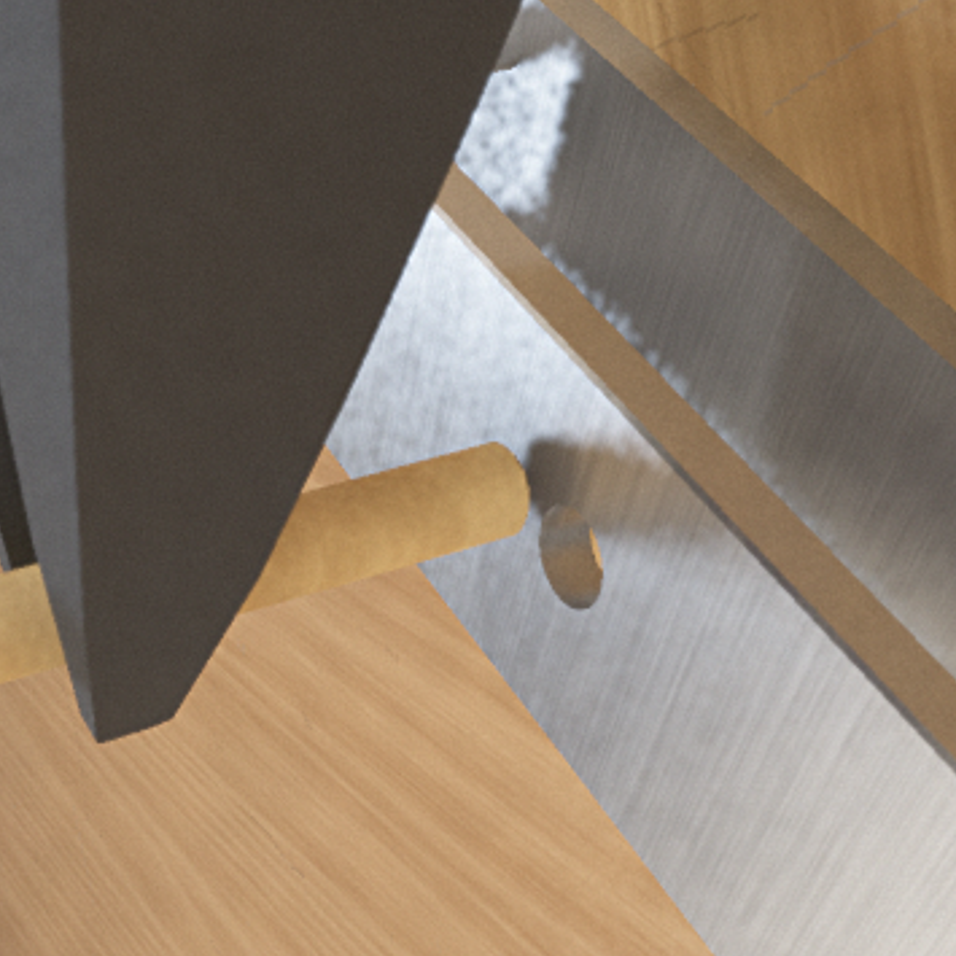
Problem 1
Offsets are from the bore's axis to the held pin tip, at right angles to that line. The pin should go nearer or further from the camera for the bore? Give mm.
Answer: Nearer, 2.6 mm.

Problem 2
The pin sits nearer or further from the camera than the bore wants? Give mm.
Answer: Further, 2.6 mm.

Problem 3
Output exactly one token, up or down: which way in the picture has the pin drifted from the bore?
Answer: up

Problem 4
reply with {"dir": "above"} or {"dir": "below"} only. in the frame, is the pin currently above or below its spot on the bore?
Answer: {"dir": "above"}

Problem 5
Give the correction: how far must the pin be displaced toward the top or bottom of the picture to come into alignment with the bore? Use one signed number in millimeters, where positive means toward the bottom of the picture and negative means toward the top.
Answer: +6.6 mm
